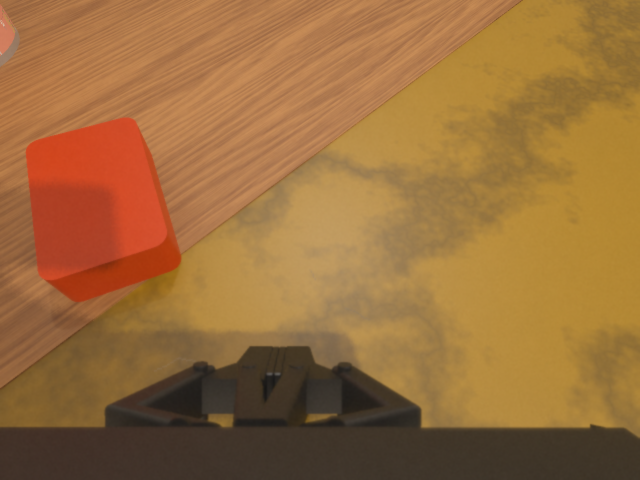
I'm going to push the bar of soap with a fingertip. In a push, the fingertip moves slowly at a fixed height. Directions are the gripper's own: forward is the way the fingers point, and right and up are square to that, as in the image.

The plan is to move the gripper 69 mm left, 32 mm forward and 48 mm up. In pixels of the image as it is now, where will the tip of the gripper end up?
(131, 227)

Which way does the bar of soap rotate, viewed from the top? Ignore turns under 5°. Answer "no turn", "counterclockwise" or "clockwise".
no turn

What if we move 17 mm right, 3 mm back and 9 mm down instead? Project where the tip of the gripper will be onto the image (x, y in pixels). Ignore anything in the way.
(324, 388)

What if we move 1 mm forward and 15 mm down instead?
(279, 396)
